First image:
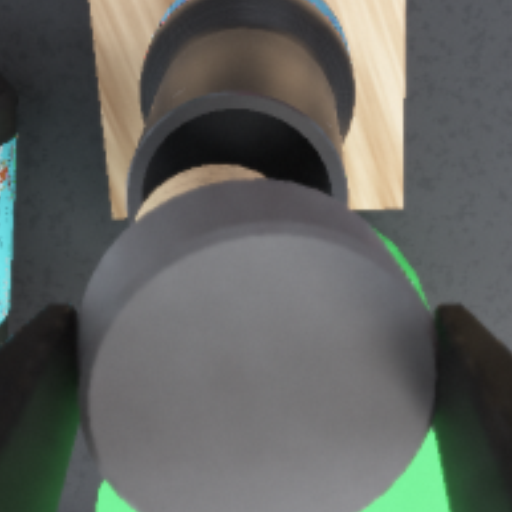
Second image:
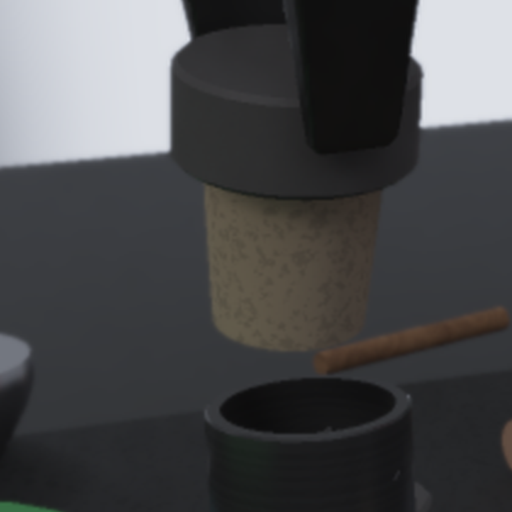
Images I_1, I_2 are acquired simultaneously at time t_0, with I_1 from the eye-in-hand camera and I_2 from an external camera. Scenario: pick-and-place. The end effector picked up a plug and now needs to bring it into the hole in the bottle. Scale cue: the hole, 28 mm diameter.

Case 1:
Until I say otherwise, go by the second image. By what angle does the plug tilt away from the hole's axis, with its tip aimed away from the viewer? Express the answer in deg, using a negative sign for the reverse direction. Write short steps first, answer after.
If it were straight, the plug would be seen about 74° from end-on
It's seen about 65° from end-on
Its rear end leans 74 - 65 = 9° toward the viewer, so its tip points away from the viewer
Answer: 9
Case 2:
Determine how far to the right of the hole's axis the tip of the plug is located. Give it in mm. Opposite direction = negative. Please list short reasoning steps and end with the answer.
Tip at (289, 318), hole at (308, 404)
Gap along the axis ≈ 14.0 mm
Pushed straight in, it lands at (293, 402)
Its miss has a component of 14.7 px to the left
Scale that way ≈ 6.32 px/mm
Offset = 14.7 / 6.32 = 2.3 mm
Answer: -2.3
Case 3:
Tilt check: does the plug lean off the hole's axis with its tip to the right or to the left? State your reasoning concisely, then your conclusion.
Tip at (289, 318)
30 mm back along its center line: (295, 139)
If it were straight, that would be at (279, 131)
The difference has a component of 15.1 px to the right
At about 6.55 px/mm, that's 15.1 / 6.55 = 2.3 mm
Its rear end leans asin(2.3 / 30) = 4° that way, so its tip points to the left
Answer: Left
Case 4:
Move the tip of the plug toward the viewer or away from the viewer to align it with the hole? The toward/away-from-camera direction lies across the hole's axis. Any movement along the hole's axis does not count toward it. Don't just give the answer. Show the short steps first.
The second image: tip at (289, 318), hole at (308, 404)
The first image: tip at (217, 248), hole at (237, 202)
Let g be the gap along the axis, d the offset away from the second image's camera, and s the offset to the right in the second image
s ≈ -2.3 mm
In the second image it looks 13.7 mm out along the axis: 0.95 g + 0.31 d = 13.7
In the first image it looks -2.0 mm across the axis (right is positive): -0.96 d + 0.26 s = -2.0
Solving: g = 13.9 mm, d = 1.5 mm
Answer: Toward
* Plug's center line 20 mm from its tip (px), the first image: (236, 308)
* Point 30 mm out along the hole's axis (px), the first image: (228, 286)
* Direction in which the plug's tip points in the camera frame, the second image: [-0.06, 0.92, 0.38]
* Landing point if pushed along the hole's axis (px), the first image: (222, 212)
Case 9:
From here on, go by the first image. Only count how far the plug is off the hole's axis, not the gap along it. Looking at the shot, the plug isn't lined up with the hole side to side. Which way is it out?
Left
